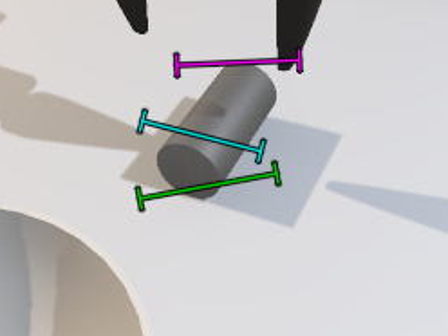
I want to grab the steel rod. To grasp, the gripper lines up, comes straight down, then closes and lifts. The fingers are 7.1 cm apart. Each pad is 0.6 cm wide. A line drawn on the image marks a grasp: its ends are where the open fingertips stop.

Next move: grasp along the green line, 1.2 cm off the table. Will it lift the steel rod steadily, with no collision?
No.
